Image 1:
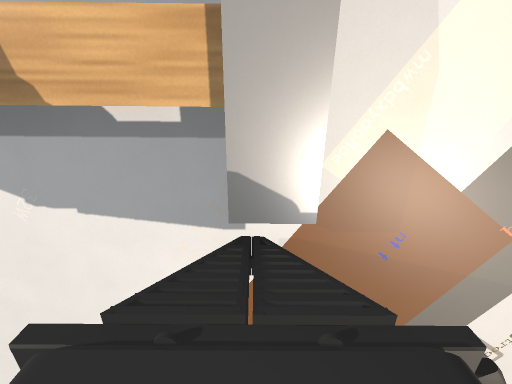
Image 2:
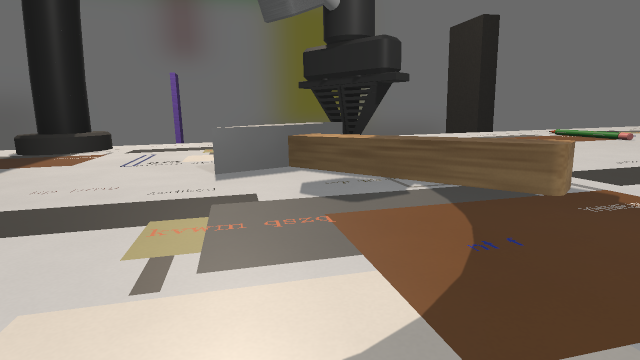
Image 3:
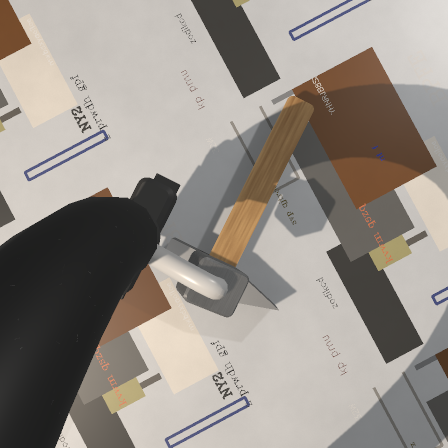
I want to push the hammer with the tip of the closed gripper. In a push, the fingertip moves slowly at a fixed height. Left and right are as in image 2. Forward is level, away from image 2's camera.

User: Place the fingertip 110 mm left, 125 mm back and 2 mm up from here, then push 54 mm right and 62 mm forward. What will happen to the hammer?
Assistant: It slides, and turns clockwise by about 5° (seen from above).
